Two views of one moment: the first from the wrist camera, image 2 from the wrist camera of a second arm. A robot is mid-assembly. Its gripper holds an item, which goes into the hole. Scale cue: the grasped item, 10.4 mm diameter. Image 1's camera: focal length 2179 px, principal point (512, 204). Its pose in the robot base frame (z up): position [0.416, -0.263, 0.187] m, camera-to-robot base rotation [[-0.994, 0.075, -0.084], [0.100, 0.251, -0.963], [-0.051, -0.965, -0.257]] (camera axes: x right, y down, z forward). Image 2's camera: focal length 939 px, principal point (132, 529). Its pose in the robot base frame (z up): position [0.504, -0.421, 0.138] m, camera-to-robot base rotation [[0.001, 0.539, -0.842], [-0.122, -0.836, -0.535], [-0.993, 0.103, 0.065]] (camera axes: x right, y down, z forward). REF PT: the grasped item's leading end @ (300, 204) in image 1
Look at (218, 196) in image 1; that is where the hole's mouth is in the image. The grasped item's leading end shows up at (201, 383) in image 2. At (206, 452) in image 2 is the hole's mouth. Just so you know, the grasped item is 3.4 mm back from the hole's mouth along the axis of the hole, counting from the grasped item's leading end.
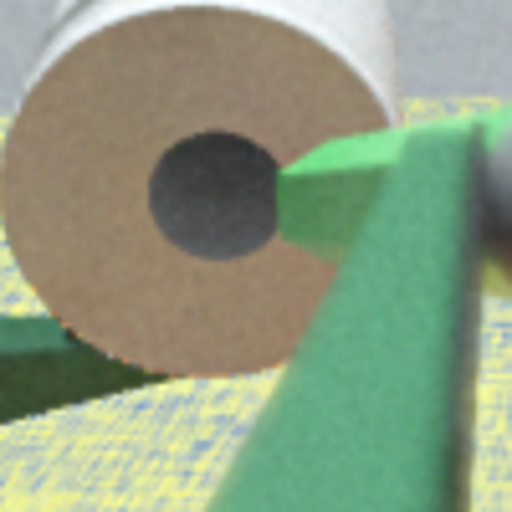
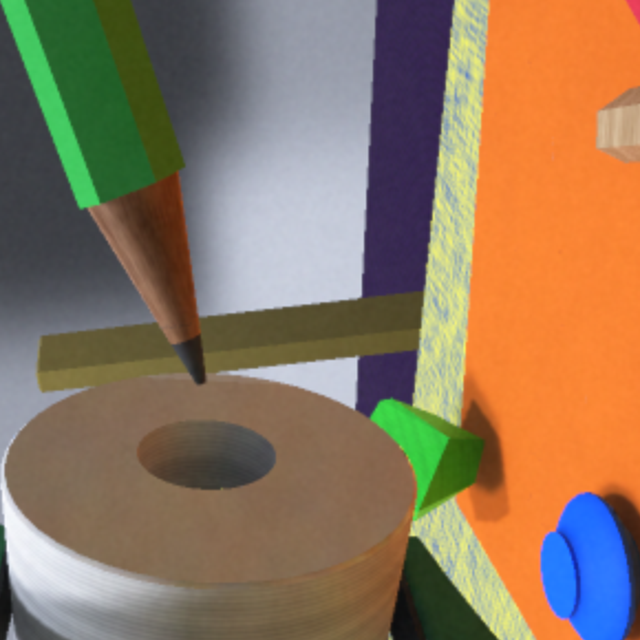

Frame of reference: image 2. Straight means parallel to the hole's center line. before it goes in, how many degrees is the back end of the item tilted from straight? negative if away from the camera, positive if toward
-8.7°
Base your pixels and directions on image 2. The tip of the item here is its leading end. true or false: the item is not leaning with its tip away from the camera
true
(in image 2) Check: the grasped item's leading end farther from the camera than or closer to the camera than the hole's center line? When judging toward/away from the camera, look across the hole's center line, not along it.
farther
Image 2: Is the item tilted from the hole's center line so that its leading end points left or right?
right
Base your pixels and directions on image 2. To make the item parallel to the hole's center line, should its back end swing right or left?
right
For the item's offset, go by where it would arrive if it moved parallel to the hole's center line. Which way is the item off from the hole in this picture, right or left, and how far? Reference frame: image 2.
Left, 0.8 mm
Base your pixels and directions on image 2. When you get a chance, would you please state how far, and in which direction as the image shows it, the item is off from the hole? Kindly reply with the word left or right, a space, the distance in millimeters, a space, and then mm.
left 0.8 mm
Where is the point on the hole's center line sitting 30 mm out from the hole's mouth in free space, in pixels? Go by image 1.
(198, 333)
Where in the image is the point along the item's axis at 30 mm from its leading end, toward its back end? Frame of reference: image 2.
(89, 68)
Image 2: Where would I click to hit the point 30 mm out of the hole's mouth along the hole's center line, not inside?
(225, 110)
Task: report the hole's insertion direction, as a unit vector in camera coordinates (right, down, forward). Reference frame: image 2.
[0.00, 0.82, 0.57]
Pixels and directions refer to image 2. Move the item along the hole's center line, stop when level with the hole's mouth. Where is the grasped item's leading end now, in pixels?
(200, 414)
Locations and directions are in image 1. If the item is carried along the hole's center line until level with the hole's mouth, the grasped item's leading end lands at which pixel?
(301, 190)
